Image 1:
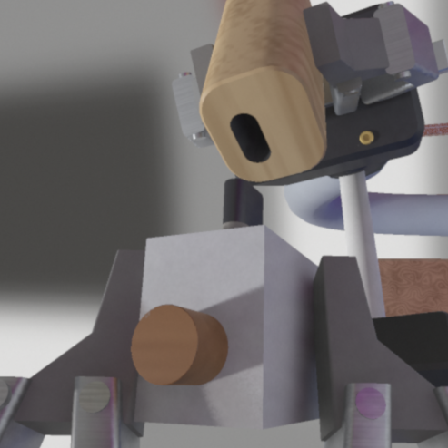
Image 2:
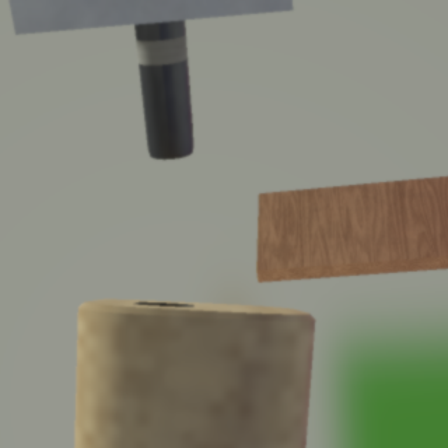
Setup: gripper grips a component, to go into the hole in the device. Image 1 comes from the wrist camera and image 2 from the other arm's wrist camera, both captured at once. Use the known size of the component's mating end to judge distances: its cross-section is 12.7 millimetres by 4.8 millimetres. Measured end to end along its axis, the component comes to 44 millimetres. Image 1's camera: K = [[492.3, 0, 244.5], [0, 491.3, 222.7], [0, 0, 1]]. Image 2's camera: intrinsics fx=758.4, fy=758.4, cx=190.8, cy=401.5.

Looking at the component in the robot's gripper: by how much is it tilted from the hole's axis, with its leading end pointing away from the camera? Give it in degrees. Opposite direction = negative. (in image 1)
-26
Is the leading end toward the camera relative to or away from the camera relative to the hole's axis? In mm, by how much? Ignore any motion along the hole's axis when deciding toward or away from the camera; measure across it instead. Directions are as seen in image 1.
toward, 0.2 mm
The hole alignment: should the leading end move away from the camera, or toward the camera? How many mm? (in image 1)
away, 0.2 mm
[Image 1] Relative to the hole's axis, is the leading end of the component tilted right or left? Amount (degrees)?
left, 5°
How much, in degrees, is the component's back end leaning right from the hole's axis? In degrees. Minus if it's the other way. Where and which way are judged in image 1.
+5
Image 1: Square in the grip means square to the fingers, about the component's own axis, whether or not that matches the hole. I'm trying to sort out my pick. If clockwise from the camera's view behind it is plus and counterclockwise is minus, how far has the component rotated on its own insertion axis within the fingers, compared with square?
-25°
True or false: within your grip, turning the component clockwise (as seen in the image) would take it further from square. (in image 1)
False
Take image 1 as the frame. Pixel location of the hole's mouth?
[250, 139]
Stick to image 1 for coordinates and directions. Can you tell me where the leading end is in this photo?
[244, 189]
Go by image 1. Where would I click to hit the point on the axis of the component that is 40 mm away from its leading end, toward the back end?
[239, 394]
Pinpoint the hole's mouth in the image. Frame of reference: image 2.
[164, 304]
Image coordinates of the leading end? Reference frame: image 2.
[171, 143]
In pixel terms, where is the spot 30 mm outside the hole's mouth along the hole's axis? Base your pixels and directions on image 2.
[177, 19]
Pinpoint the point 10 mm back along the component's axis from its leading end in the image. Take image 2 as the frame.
[162, 43]
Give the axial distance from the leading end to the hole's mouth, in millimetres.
17.4 mm
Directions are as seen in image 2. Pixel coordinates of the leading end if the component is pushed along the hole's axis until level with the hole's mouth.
[164, 304]
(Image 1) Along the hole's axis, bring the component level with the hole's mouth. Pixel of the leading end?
[250, 138]
